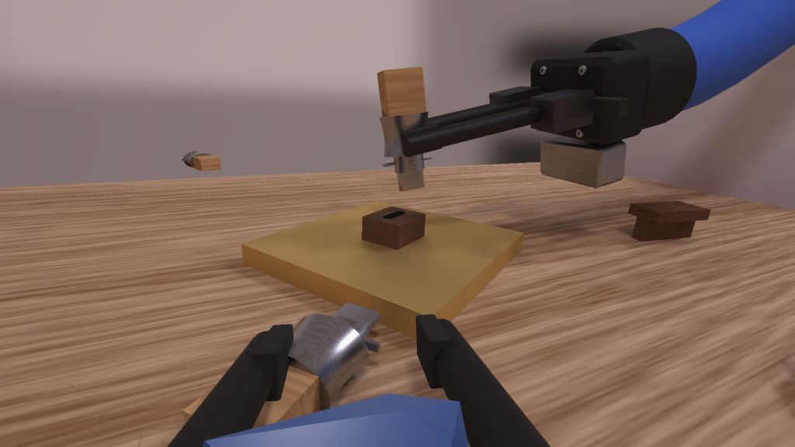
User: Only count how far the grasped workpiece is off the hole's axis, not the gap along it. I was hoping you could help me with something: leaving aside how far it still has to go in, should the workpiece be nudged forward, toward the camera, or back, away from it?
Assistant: forward
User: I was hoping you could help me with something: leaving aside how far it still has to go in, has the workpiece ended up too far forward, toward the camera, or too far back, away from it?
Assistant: back
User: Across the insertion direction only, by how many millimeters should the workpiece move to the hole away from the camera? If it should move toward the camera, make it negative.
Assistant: -14.2 mm
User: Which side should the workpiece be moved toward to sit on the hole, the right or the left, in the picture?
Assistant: left
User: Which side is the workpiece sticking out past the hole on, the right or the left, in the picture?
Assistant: right
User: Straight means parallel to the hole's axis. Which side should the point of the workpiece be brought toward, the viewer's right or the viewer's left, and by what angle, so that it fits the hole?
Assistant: The viewer's left, 9°
